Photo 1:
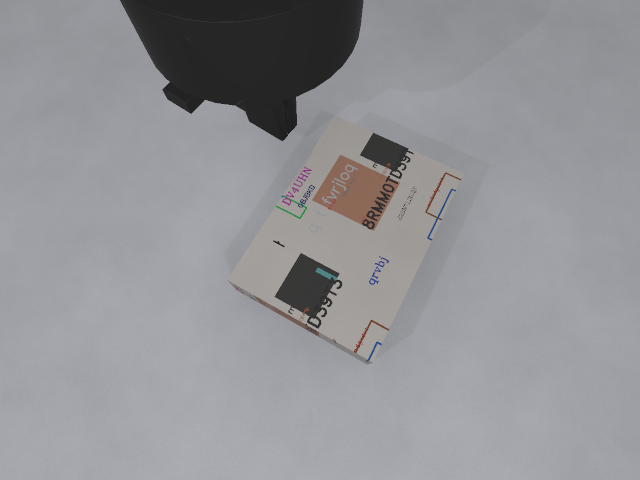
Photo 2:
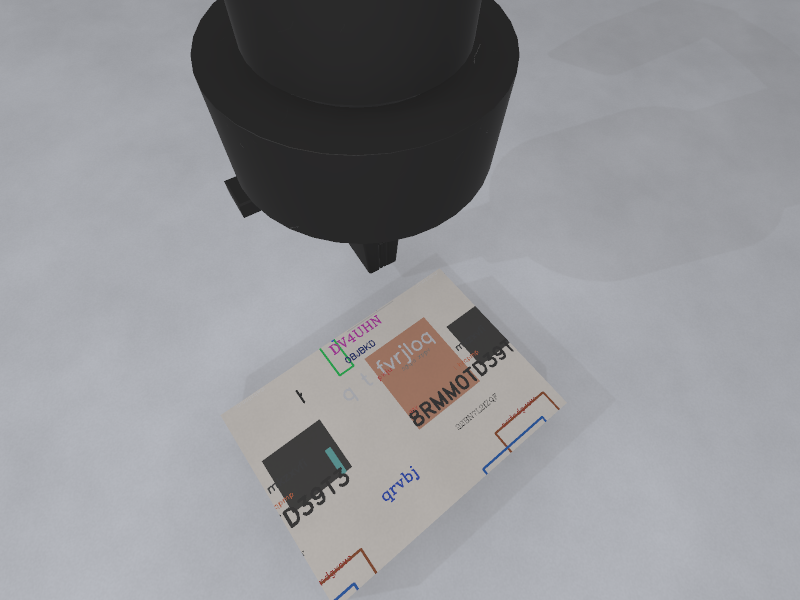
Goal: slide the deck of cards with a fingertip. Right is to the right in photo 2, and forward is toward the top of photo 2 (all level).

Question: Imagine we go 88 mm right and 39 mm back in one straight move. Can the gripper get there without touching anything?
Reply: No.
